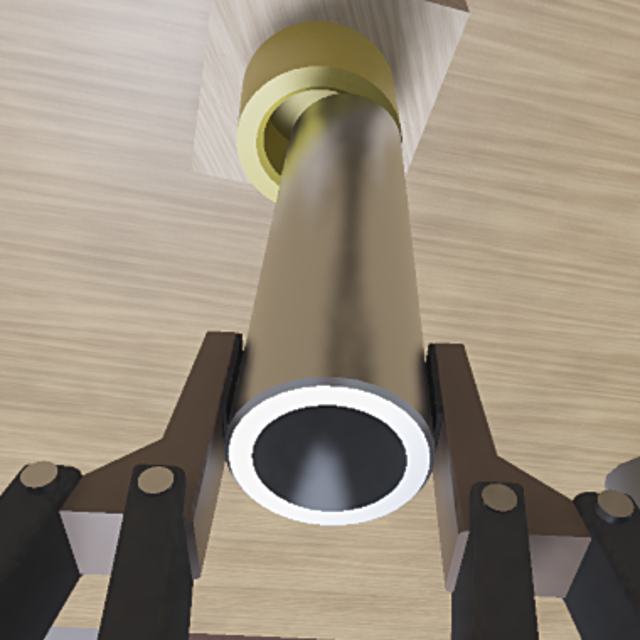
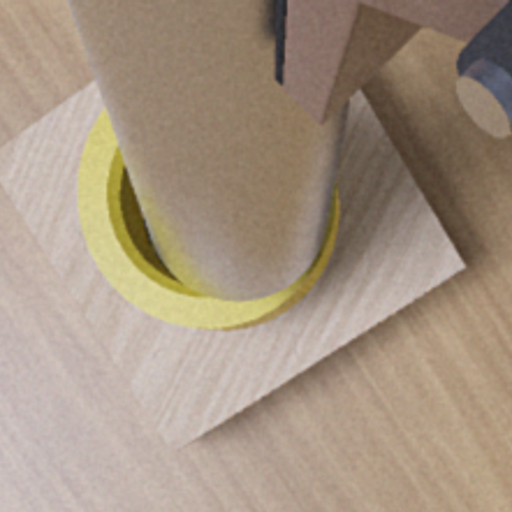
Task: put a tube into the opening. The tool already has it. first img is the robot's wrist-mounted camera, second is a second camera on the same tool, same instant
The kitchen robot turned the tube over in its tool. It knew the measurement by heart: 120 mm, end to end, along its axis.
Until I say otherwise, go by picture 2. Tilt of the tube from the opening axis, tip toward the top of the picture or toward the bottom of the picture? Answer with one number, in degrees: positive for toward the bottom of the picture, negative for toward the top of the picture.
10
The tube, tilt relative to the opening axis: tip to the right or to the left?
left
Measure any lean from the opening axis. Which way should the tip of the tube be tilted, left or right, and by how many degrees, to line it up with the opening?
Right, 5 degrees
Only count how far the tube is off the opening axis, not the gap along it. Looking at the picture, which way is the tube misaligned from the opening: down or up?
Down
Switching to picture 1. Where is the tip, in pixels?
(345, 151)
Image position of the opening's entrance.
(319, 146)
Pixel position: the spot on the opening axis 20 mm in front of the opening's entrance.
(320, 188)
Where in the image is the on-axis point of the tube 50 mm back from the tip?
(340, 236)
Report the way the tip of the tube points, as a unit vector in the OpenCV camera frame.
[0.03, -0.64, 0.77]
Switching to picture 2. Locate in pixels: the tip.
(237, 212)
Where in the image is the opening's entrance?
(205, 194)
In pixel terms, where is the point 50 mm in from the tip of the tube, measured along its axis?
(229, 99)
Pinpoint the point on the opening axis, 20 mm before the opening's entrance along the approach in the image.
(189, 178)
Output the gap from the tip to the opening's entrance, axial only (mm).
4.9 mm
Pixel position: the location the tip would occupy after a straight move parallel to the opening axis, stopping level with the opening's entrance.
(240, 215)
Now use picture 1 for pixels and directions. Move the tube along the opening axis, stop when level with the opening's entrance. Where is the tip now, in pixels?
(344, 141)
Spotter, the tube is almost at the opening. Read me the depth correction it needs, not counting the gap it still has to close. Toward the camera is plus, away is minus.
-1.3 mm
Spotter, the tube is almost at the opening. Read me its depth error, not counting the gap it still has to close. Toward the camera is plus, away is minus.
+1.3 mm
